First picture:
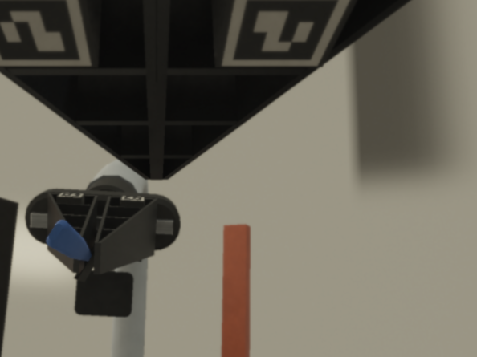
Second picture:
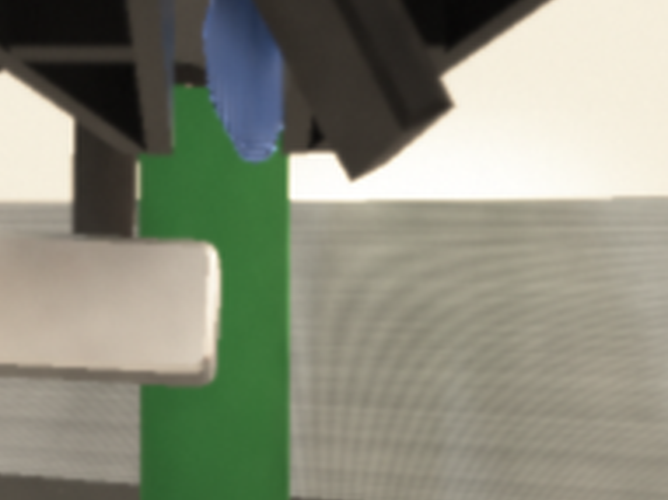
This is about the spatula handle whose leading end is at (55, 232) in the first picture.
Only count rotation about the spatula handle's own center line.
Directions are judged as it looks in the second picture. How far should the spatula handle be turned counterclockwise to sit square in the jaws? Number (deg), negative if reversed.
-28
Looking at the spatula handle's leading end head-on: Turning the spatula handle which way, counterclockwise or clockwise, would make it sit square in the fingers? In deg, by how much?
counterclockwise, 28 degrees
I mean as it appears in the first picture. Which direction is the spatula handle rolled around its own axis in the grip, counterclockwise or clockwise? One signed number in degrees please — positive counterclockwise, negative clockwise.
-28
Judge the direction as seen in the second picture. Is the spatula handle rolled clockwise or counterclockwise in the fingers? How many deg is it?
counterclockwise, 28 degrees
